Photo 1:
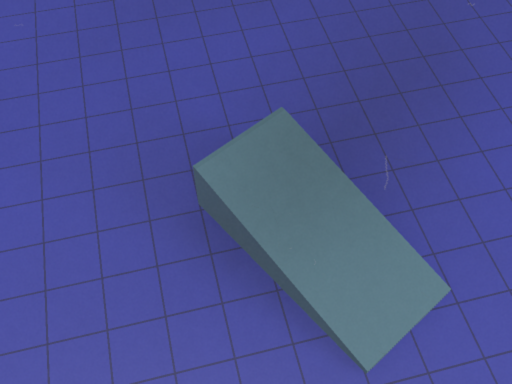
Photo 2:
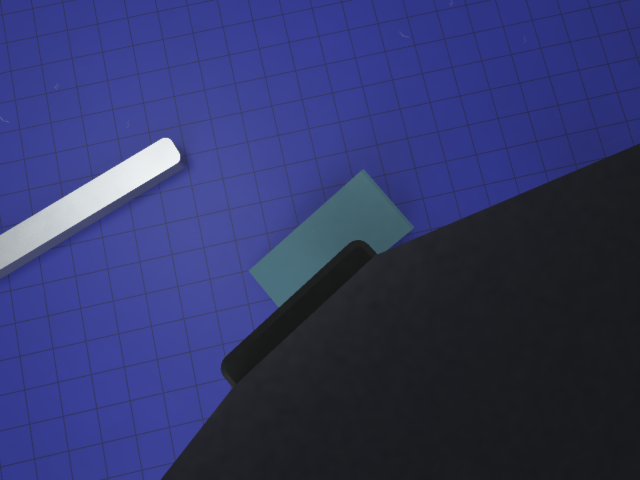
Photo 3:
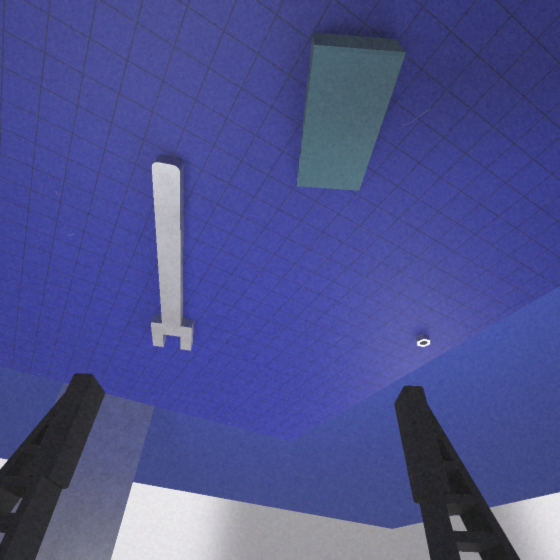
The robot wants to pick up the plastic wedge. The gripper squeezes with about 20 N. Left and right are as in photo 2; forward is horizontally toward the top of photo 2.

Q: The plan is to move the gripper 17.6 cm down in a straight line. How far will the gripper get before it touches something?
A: About 16.6 cm
